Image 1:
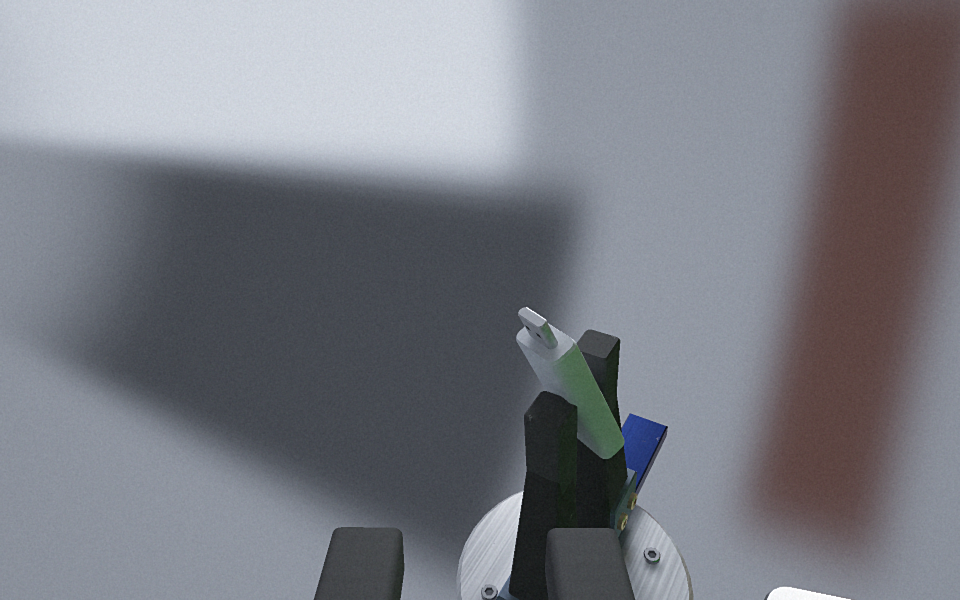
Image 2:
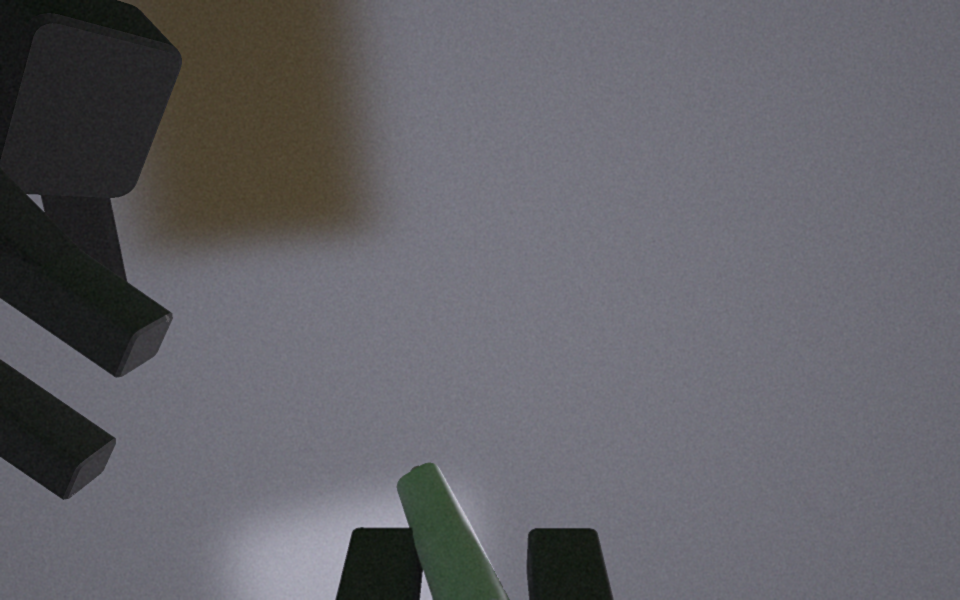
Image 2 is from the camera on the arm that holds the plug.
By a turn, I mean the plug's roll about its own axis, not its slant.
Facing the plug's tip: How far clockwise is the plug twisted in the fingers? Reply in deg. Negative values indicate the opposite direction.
27
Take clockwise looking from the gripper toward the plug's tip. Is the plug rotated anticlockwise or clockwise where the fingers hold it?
anticlockwise
